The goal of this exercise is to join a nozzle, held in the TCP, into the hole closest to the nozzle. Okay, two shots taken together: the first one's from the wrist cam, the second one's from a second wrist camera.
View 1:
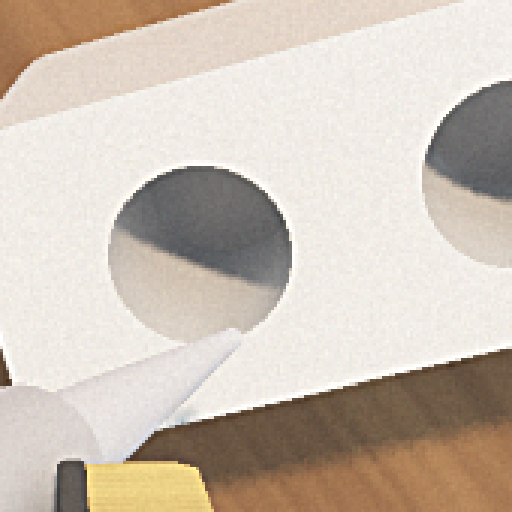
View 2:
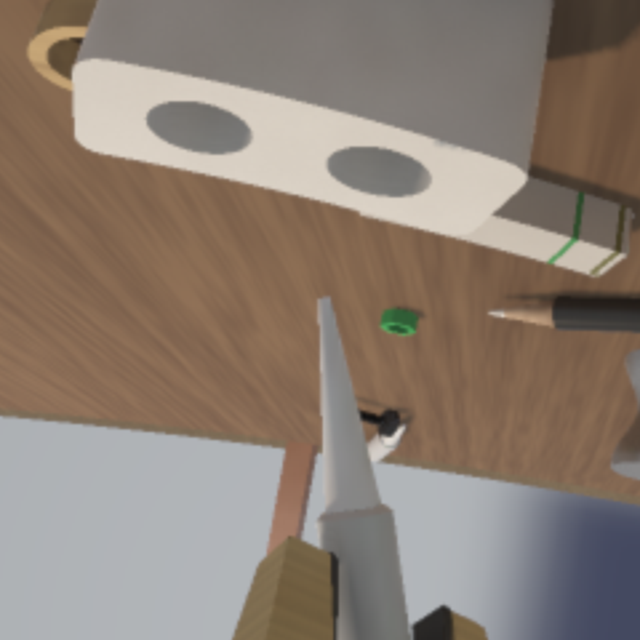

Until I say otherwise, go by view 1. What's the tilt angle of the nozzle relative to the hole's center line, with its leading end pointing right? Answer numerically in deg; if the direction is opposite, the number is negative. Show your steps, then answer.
Leading end at (233, 338)
30 mm back along its center line: (31, 465)
If it were straight, that would be at (198, 488)
The difference has a component of 168.0 px left
At about 15.98 px/mm, that's 168.0 / 15.98 = 10.5 mm
Its tail end leans asin(10.5 / 30) = 20° that way, so its leading end points right
Answer: +20
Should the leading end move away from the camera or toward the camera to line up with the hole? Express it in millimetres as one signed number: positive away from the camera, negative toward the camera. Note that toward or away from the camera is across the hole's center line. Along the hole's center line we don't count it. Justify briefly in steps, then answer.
View 1: leading end at (233, 338), hole at (199, 256)
View 2: leading end at (324, 298), hole at (378, 172)
Let g be the gap along the axis, d the offset away from view 1's camera, and s the offset to the right in view 1
s ≈ 4.2 mm
In view 1 it looks 5.0 mm out along the axis: 0.28 g + 0.96 d - 0.04 s = 5.0
In view 2 it looks 18.2 mm out along the axis: 0.89 g - 0.35 d - 0.3 s = 18.2
Solving: g = 21.5 mm, d = -0.9 mm
Answer: +0.9
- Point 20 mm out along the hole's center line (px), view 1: (177, 330)
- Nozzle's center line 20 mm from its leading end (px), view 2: (344, 443)
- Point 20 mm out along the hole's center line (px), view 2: (353, 298)
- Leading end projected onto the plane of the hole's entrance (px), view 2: (353, 161)
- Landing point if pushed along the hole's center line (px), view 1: (251, 257)
